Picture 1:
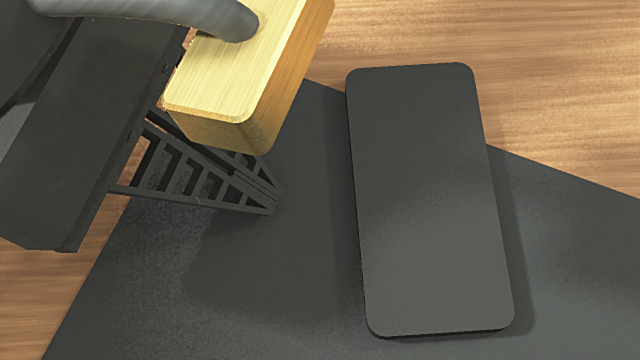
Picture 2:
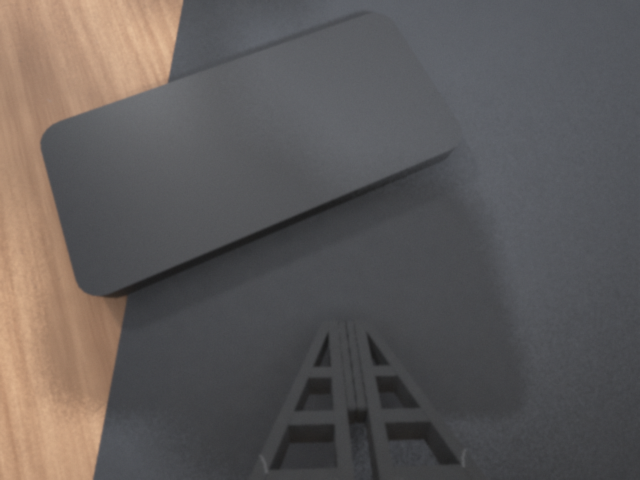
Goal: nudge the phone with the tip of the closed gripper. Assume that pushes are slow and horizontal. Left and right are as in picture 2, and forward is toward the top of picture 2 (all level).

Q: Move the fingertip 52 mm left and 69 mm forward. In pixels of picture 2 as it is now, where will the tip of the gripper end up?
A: [202, 135]

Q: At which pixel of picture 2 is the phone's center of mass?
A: [257, 141]

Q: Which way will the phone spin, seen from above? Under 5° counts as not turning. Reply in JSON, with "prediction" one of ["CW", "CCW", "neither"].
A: {"prediction": "CW"}
